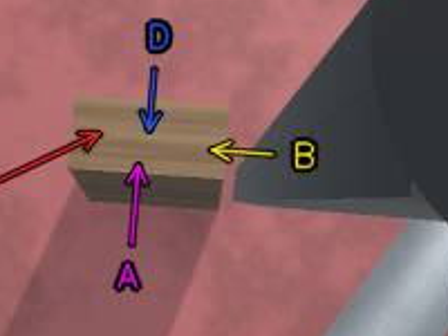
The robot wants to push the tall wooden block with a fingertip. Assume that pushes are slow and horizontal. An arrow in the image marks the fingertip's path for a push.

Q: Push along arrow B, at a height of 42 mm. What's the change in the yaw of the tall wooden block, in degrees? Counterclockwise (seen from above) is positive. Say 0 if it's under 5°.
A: 0
